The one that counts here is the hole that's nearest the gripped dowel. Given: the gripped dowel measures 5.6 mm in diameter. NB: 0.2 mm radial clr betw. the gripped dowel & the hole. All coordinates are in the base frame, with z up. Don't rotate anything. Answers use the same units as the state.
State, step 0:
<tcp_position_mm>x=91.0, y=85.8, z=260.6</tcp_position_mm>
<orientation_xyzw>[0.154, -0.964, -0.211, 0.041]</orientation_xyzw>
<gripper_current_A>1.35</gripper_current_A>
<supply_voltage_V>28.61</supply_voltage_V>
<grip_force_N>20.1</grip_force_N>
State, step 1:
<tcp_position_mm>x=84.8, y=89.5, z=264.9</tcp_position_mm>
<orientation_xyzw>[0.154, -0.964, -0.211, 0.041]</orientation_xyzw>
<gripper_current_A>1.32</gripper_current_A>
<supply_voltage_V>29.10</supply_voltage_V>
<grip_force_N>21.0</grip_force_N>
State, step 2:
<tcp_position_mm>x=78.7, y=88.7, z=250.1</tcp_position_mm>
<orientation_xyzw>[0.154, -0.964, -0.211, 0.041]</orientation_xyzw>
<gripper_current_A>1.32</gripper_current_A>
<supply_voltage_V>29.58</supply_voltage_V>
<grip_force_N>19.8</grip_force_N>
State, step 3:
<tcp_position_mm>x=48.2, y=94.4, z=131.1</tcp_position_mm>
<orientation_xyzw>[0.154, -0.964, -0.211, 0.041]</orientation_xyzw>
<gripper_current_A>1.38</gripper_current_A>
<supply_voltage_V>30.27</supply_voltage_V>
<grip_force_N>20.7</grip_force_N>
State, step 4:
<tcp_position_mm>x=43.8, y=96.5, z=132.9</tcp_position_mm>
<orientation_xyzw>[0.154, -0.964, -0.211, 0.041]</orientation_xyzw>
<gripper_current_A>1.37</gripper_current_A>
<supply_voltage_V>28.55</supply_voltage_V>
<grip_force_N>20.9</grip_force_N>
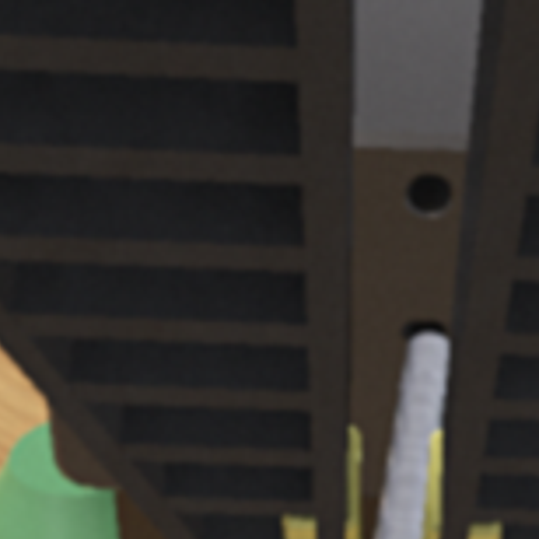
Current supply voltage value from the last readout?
28.55 V

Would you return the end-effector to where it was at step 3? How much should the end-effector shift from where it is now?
x=4.4, y=-2.1, z=-1.8
